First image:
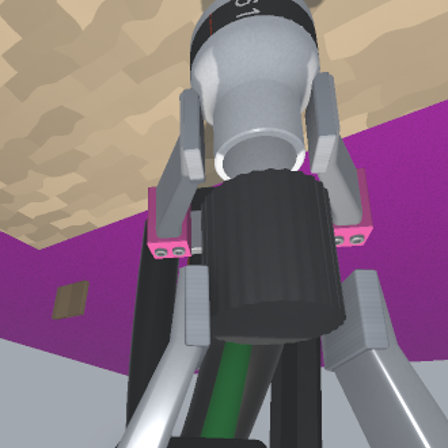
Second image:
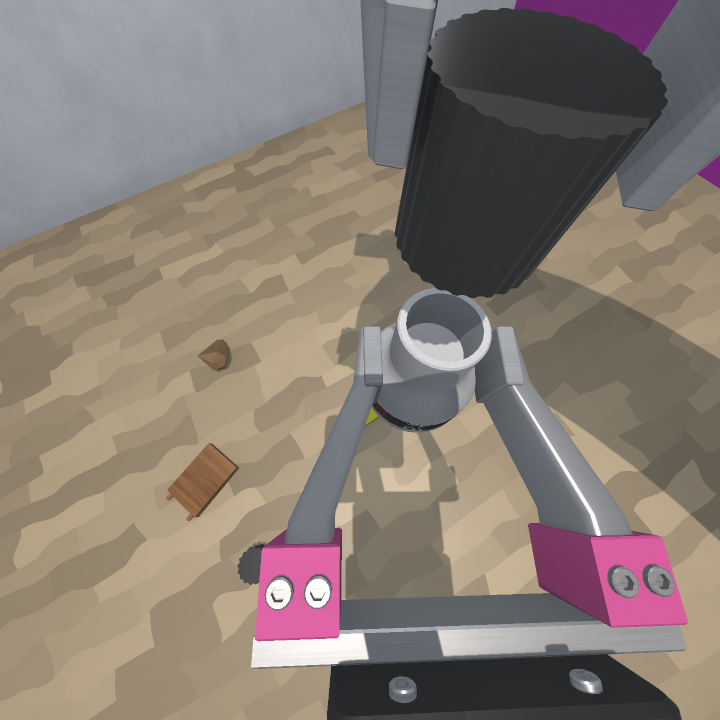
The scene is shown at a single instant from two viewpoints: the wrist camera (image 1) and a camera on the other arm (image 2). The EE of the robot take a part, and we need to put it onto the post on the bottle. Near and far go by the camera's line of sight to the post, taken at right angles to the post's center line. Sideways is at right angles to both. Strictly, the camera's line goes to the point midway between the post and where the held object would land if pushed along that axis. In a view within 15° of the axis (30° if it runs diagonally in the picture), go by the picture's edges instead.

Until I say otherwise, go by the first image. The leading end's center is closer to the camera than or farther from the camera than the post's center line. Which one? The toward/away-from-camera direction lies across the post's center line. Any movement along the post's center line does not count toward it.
Closer
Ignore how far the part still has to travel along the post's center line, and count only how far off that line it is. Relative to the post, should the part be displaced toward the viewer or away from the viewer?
Away from the viewer
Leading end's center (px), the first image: (263, 209)
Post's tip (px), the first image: (259, 162)
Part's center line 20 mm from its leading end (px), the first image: (269, 280)
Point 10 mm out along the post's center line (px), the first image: (261, 191)
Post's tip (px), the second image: (445, 325)
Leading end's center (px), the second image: (465, 238)
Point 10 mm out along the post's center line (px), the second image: (456, 305)
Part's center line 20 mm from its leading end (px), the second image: (506, 148)
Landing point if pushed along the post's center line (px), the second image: (439, 296)
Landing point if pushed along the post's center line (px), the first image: (258, 139)
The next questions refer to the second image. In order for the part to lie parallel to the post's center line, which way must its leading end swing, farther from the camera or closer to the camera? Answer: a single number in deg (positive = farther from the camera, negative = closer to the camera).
0
